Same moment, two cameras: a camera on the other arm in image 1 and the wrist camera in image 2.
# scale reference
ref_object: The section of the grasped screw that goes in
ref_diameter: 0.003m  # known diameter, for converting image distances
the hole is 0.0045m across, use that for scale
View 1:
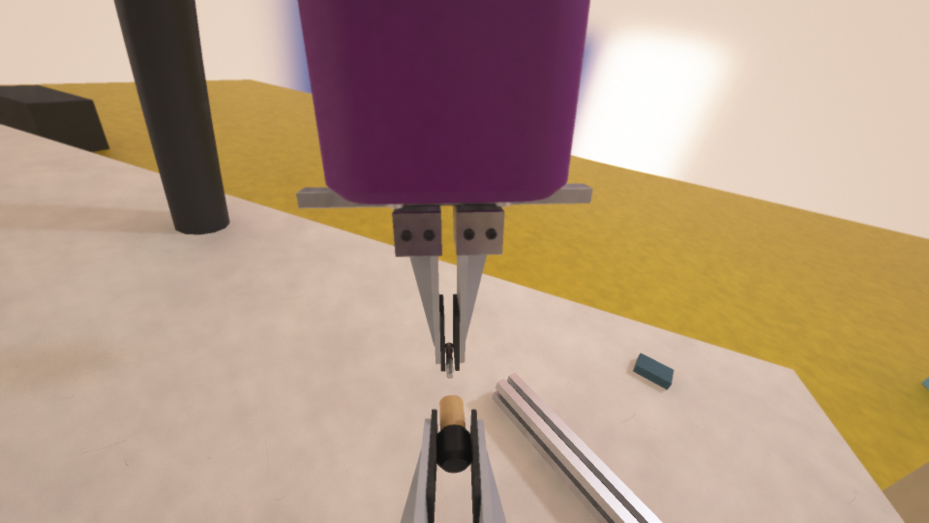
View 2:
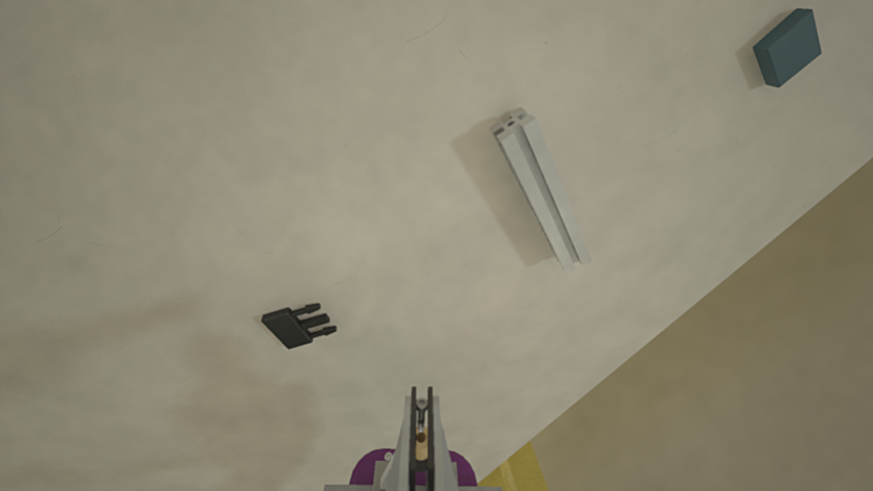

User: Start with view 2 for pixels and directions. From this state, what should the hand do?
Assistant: Swing the grasped screw's rear end 4° closer to the camera, pivoting on its leading end. Move the grasped screw 1.3 mm farther from the camera. Then guide it straight in.
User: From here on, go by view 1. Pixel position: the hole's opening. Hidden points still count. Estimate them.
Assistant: (451, 402)
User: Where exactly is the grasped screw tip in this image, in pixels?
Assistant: (450, 376)
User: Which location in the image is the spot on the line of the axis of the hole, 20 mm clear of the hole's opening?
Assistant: (449, 363)
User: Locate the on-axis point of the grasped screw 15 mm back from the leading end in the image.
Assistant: (449, 351)
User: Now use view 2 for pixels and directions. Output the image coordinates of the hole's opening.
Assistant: (421, 437)
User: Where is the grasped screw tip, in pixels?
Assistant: (421, 428)
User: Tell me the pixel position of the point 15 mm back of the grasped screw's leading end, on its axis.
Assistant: (421, 408)
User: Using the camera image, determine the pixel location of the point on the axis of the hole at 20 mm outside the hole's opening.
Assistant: (421, 415)
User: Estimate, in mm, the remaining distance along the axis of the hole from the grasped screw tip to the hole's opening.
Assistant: 11.7 mm
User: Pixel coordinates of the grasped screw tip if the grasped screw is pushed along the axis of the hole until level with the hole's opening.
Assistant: (421, 440)
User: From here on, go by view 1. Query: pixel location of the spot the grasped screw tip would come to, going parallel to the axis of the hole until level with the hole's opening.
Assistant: (451, 400)
